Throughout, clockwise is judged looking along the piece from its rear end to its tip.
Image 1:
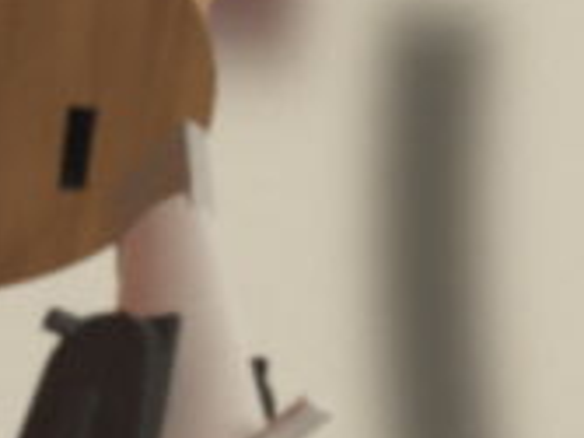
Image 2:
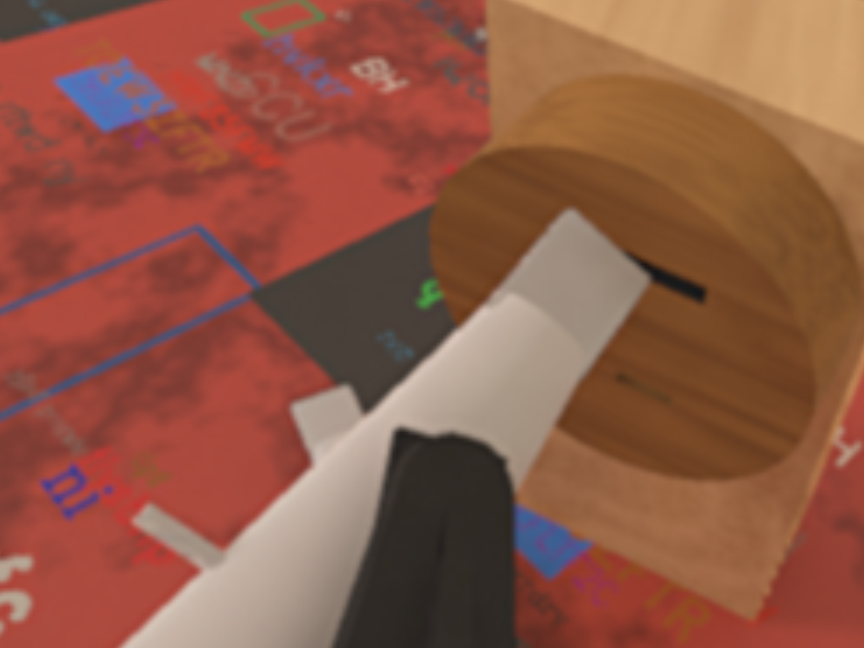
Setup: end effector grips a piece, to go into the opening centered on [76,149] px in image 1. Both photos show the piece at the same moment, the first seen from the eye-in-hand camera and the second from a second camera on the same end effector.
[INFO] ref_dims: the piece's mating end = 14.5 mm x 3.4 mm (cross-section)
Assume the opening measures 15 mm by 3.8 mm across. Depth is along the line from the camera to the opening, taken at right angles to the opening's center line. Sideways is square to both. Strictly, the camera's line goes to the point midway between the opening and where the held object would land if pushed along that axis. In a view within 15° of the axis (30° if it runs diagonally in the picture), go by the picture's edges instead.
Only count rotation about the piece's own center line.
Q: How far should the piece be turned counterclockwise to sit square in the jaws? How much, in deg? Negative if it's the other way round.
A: -10
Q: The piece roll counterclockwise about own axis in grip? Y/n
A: Yes
